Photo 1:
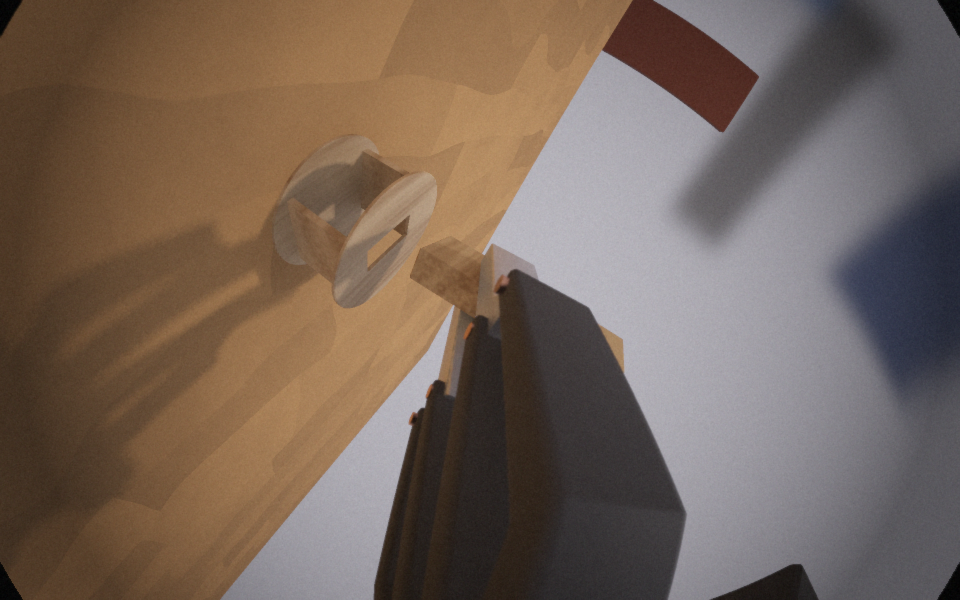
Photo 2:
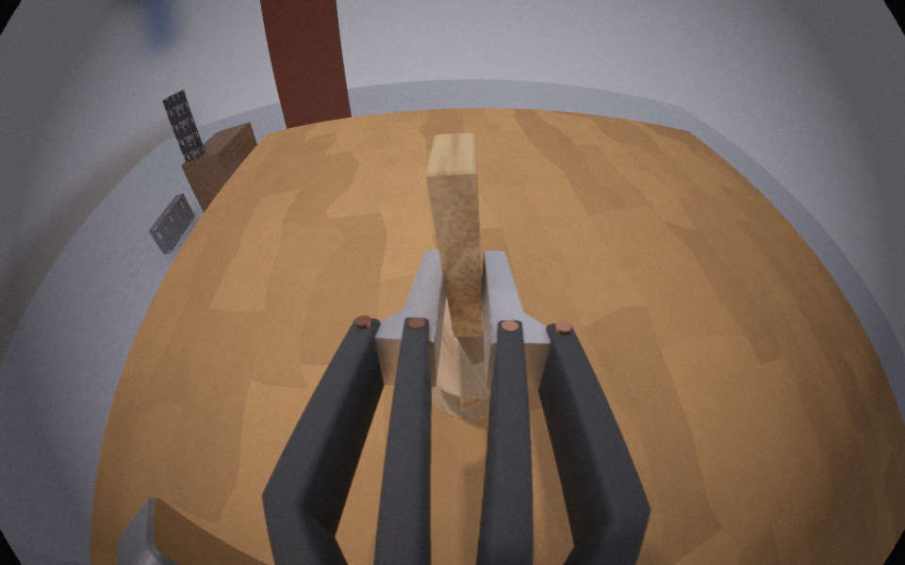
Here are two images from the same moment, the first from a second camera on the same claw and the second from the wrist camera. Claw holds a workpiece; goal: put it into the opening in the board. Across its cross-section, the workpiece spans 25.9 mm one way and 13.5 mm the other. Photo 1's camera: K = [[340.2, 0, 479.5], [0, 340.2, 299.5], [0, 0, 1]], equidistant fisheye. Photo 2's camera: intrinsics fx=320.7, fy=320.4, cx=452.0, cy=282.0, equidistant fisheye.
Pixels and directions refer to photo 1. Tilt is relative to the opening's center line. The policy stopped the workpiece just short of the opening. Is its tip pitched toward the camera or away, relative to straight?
Its tip is pitched away from the camera.
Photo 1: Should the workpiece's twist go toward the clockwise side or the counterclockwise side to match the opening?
counterclockwise
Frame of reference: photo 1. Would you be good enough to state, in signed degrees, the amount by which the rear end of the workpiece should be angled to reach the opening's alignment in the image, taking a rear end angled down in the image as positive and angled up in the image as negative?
+3°
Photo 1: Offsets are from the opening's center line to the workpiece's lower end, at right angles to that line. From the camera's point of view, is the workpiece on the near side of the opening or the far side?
The far side.
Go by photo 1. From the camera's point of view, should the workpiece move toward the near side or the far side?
Toward the near side.
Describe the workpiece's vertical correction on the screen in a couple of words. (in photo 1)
Move it down
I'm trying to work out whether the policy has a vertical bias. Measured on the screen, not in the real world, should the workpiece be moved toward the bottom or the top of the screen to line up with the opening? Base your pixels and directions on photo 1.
Bottom
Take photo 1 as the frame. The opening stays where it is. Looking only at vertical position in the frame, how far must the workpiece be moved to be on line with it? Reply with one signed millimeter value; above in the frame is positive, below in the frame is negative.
-6 mm
